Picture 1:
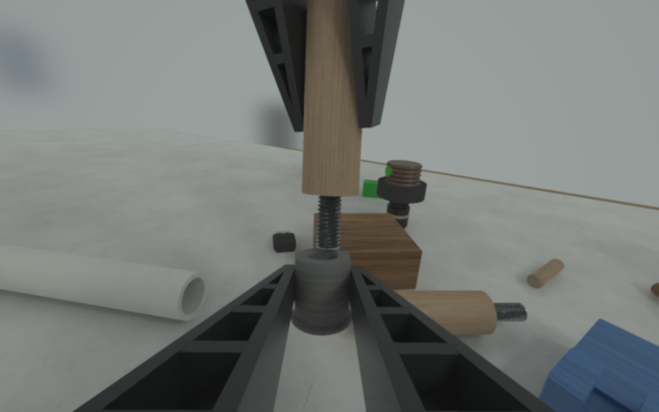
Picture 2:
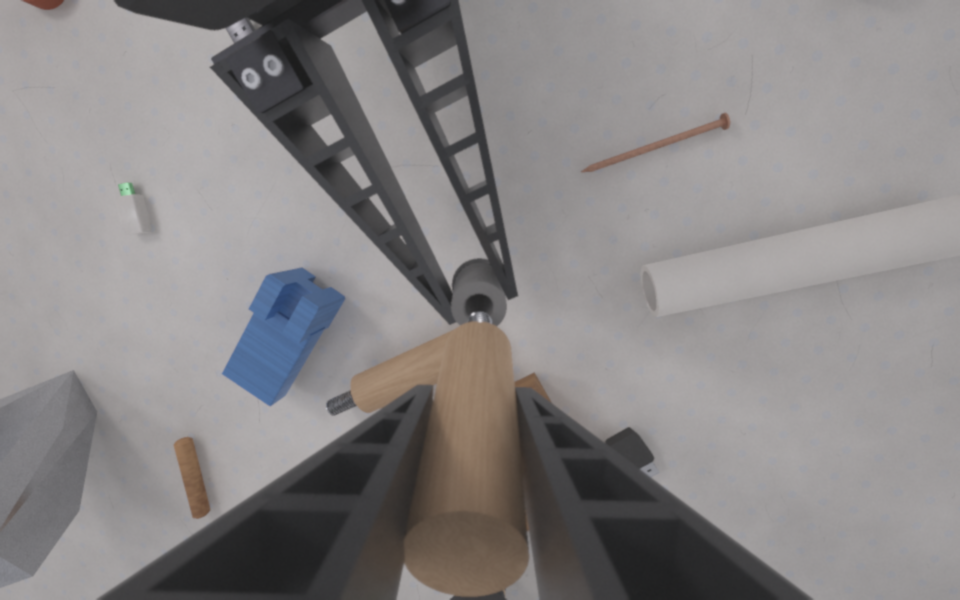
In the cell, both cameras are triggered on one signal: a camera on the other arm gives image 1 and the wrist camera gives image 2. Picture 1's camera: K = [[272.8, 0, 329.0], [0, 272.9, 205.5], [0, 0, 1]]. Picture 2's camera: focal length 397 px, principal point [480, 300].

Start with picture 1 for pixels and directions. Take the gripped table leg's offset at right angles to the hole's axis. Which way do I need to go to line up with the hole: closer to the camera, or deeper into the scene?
Closer to the camera.
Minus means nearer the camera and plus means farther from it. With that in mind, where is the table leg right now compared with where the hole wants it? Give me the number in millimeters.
+5.1 mm
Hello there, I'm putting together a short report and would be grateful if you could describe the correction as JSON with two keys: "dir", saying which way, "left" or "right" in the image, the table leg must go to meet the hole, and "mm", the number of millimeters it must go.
{"dir": "left", "mm": 2.0}
